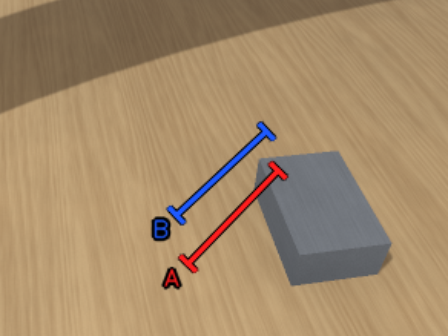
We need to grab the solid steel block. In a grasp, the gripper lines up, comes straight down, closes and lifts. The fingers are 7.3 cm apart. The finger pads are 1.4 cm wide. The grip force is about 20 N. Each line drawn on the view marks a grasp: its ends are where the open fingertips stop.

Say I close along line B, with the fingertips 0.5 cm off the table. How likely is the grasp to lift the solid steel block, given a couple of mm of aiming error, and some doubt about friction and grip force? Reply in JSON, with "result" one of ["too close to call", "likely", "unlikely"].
{"result": "unlikely"}
